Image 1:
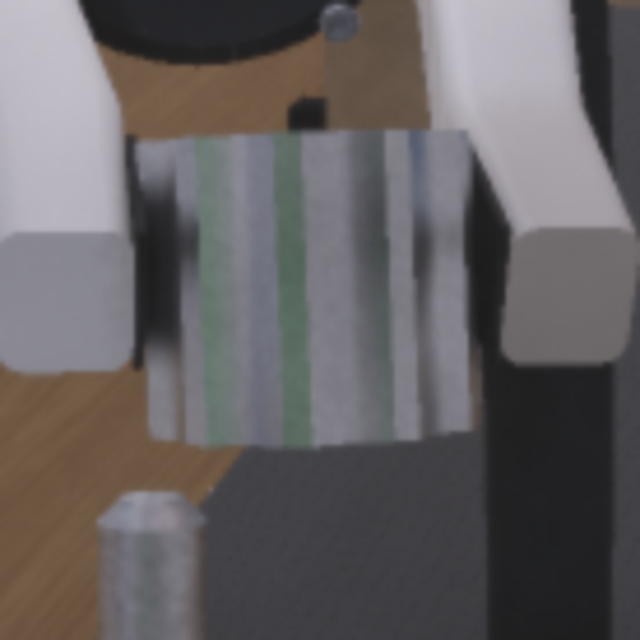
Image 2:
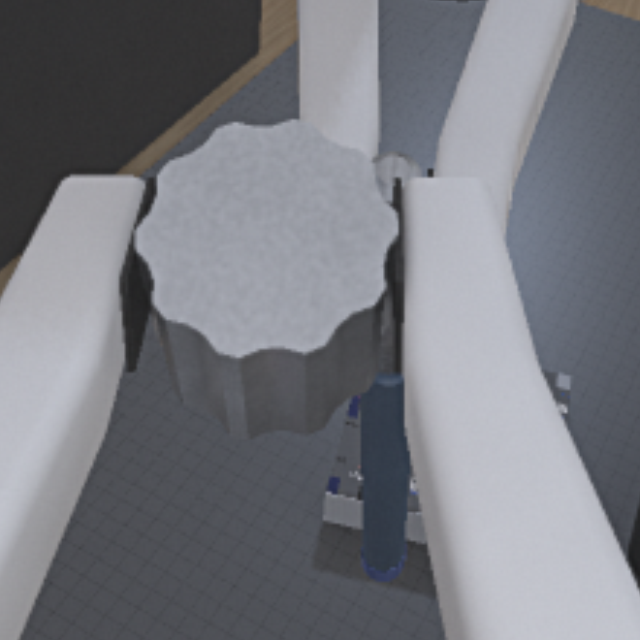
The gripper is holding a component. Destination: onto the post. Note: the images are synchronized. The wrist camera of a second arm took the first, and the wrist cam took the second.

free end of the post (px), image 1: (152, 496)
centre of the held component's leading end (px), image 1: (315, 427)
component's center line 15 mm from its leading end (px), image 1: (307, 221)
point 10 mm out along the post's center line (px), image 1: (151, 337)
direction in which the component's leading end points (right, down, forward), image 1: [0.04, 1.00, 0.01]
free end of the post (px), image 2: (393, 169)
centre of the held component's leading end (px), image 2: (273, 322)
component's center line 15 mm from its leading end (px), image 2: (269, 259)
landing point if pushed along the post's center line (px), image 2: (274, 327)
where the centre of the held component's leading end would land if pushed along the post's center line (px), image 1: (315, 443)
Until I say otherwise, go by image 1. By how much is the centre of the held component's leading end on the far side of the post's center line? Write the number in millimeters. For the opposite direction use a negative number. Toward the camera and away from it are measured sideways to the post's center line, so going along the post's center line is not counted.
21
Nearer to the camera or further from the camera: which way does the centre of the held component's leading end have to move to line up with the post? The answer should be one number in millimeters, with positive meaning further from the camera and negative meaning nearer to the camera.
-21
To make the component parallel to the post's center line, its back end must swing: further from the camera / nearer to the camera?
nearer
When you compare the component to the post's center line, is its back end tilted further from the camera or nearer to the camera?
further
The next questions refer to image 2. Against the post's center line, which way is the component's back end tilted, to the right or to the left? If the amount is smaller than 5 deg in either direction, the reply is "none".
none
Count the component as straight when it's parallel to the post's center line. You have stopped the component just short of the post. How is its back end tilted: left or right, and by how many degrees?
Right, 2°
